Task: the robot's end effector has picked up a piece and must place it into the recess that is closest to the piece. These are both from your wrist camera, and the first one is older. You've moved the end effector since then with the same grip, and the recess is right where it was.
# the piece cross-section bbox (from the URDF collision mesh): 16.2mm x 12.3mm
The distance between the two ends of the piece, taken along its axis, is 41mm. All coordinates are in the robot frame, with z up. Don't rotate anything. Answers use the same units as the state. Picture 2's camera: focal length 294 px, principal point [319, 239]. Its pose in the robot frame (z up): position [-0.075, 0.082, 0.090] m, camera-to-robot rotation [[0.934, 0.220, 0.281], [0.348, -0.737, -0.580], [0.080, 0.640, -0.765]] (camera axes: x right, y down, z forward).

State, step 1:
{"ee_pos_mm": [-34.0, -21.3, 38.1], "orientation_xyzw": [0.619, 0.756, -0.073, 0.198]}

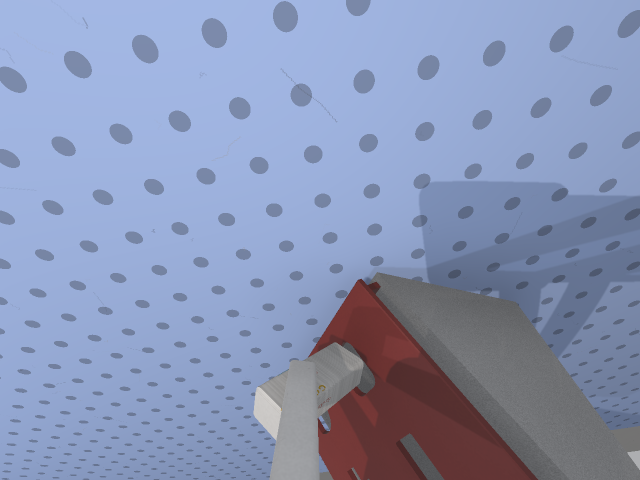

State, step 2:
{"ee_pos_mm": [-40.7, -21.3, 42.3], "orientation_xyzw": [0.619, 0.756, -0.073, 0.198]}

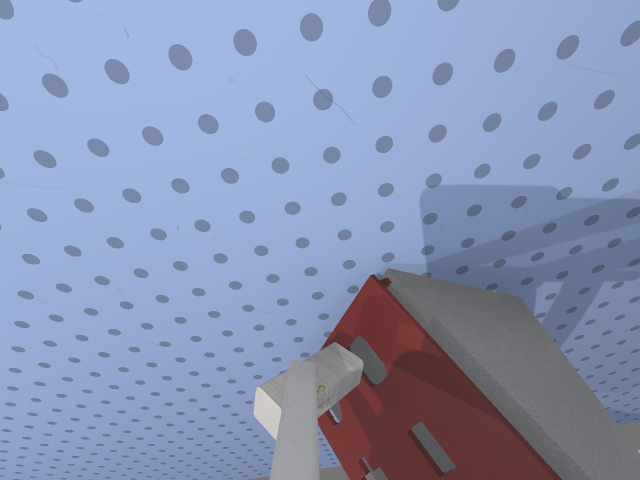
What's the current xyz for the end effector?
[-40.7, -21.3, 42.3]
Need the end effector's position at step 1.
[-34.0, -21.3, 38.1]
